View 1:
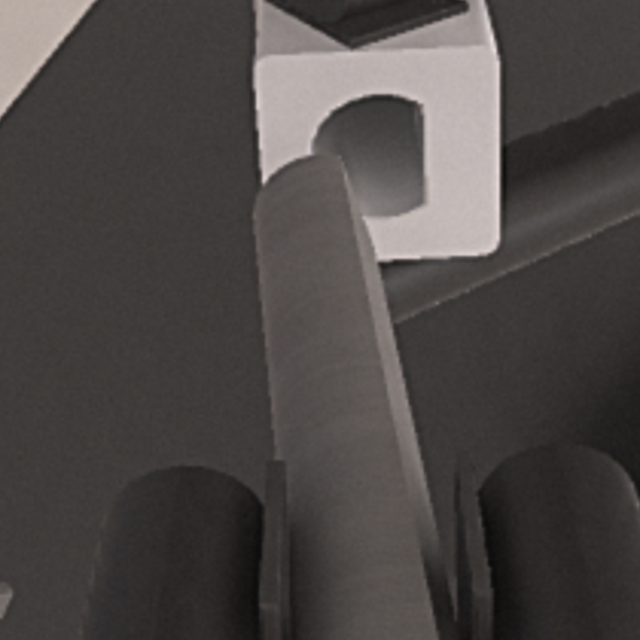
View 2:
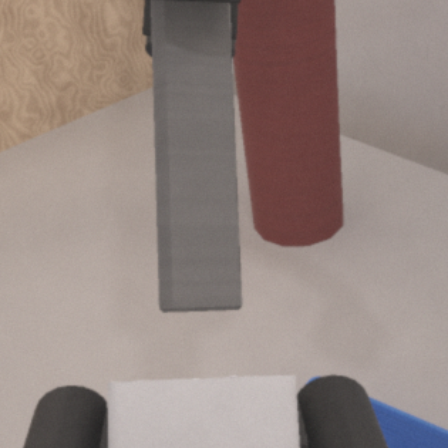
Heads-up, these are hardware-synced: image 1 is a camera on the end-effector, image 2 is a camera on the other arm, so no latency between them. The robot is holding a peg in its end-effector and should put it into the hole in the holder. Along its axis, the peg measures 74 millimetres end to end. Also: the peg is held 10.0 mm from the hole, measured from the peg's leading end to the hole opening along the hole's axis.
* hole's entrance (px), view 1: (380, 158)
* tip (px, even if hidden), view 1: (320, 210)
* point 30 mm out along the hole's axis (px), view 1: (393, 329)
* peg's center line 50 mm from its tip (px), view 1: (383, 582)
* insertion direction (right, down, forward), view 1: [-0.08, -0.44, 0.89]
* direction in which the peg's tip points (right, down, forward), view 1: [-0.16, -0.44, 0.89]
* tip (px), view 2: (200, 311)
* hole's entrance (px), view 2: (201, 378)
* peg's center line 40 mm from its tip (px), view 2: (192, 57)
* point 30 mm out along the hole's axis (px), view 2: (194, 173)
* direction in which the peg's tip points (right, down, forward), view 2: [0.04, 0.99, -0.13]
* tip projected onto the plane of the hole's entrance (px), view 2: (203, 378)
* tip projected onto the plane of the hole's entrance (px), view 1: (320, 159)
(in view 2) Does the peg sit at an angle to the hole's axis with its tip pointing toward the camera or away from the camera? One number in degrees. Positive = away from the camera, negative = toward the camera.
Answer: +5
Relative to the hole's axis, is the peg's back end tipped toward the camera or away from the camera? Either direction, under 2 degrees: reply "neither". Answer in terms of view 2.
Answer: toward
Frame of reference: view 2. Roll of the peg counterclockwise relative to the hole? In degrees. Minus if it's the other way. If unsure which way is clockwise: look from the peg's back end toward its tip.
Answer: +16
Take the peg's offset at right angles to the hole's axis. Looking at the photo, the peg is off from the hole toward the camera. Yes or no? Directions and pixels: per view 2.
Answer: No
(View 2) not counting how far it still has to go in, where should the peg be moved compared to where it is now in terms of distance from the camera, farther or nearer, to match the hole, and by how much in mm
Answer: nearer, 6.1 mm
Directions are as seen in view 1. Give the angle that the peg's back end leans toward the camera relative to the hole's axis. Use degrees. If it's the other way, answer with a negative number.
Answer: 0
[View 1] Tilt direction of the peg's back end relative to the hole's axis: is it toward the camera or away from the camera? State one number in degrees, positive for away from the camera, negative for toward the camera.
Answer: 0
